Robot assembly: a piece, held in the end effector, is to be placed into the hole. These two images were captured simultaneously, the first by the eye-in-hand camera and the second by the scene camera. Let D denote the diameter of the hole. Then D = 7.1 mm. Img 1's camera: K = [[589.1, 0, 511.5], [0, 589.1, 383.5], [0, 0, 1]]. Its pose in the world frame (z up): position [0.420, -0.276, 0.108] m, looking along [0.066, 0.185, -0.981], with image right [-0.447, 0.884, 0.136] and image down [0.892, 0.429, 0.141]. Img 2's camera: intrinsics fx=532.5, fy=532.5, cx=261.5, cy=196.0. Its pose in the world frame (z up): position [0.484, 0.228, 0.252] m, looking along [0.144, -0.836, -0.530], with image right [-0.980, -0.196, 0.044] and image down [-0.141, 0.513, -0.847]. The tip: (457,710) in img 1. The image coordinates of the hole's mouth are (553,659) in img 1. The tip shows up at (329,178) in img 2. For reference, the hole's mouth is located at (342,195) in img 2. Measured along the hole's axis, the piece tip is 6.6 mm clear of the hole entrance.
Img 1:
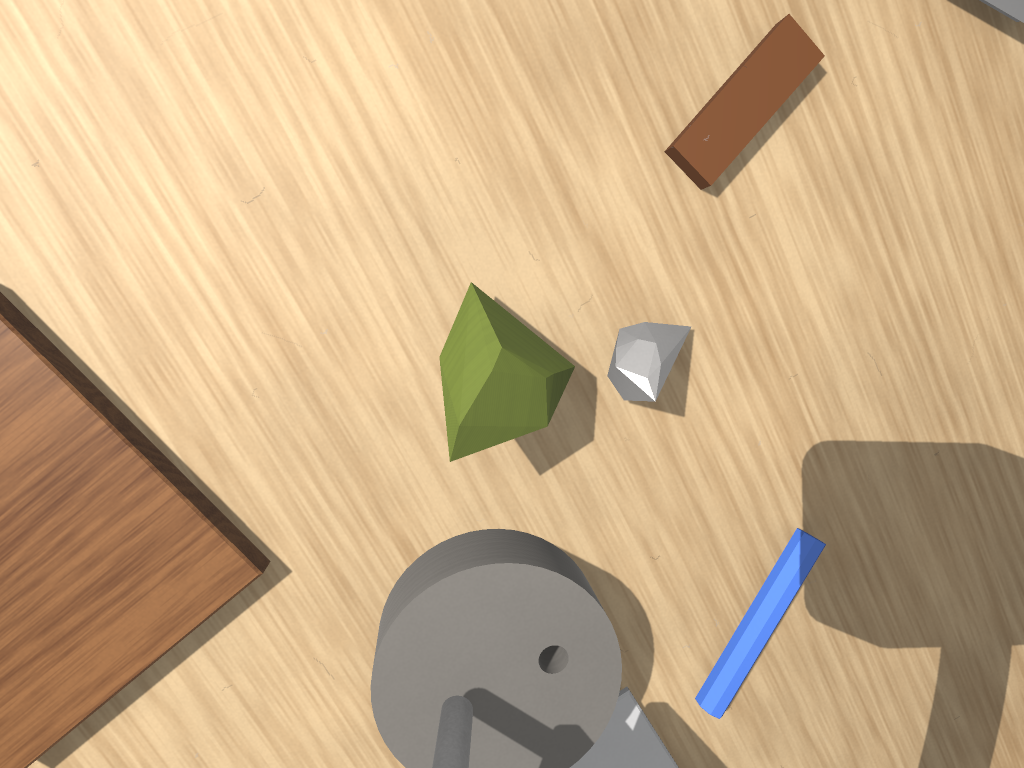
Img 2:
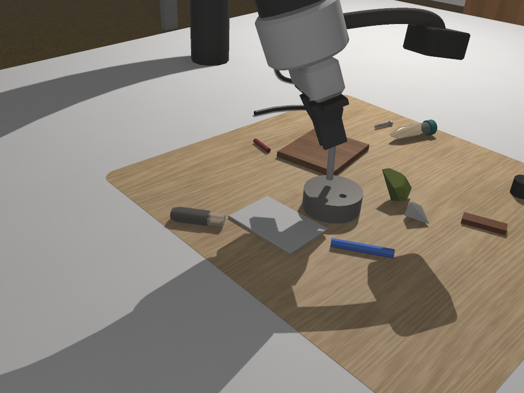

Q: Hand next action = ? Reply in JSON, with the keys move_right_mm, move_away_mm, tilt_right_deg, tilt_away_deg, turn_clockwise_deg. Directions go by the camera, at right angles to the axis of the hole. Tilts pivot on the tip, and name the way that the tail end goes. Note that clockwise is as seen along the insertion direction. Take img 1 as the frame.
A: {"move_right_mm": 23.2, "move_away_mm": -1.5, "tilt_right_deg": 7, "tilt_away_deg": 2, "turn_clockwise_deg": 0}
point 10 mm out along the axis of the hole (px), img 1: (563,687)
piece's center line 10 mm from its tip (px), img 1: (453,744)
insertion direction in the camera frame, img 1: [-0.14, -0.14, 0.98]
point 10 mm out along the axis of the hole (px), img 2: (344,187)
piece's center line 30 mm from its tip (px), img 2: (332,150)
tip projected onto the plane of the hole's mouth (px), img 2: (328,184)
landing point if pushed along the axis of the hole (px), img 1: (455,690)
